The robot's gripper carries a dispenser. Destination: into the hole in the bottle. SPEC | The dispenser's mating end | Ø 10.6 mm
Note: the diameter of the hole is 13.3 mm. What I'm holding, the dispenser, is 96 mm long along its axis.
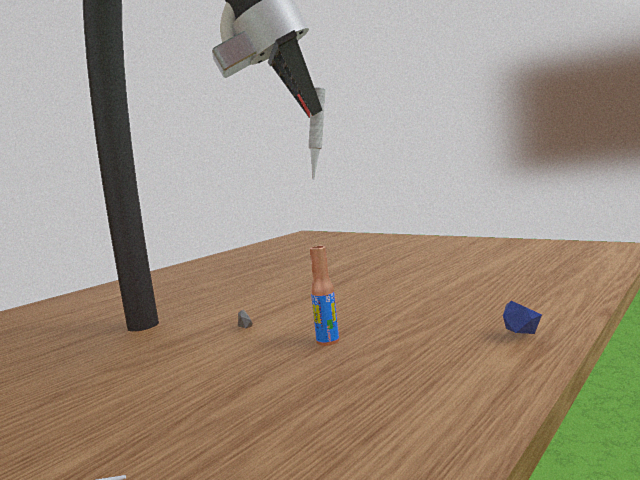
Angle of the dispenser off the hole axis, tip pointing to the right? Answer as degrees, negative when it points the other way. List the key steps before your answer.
Tip at (313, 179)
50 mm back along its center line: (316, 132)
If it were straight, that would be at (308, 132)
The difference has a component of 7.8 px to the right
At about 0.94 px/mm, that's 7.8 / 0.94 = 8.3 mm
Its upper end leans asin(8.3 / 50) = 10° that way, so its tip points to the left
=> -10

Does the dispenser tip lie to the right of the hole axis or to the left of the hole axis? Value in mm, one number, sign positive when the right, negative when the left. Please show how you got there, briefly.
Tip at (313, 179), hole at (317, 247)
Gap along the axis ≈ 74.2 mm
Pushed straight in, it lands at (320, 247)
Its miss has a component of 3.1 px to the right
Scale that way ≈ 0.9 px/mm
Offset = 3.1 / 0.9 = 3.4 mm
=> 3.4
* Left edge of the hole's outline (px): (311, 247)
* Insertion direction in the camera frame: [0.11, 0.98, 0.17]
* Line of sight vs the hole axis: 79°
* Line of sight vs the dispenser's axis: 90°
